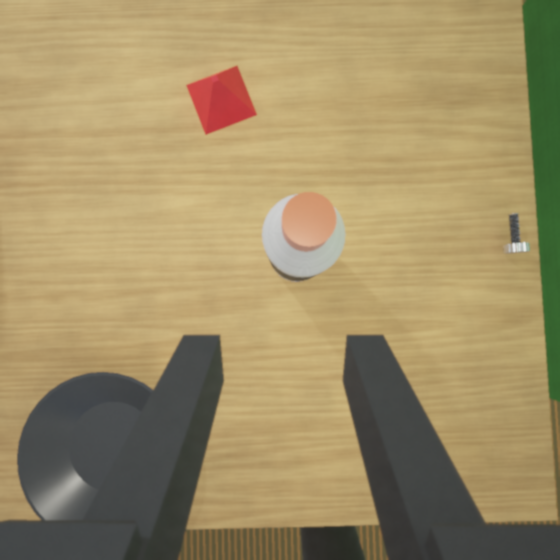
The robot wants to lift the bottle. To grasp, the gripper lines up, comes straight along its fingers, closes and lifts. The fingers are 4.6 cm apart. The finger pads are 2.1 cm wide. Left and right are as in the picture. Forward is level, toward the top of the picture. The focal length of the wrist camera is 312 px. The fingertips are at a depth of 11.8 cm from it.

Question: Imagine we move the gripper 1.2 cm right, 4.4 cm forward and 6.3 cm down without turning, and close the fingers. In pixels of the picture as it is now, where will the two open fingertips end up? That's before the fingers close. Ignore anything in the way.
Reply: [263, 260] and [342, 260]

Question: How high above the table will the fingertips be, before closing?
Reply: 11.3 cm

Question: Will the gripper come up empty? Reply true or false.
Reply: true
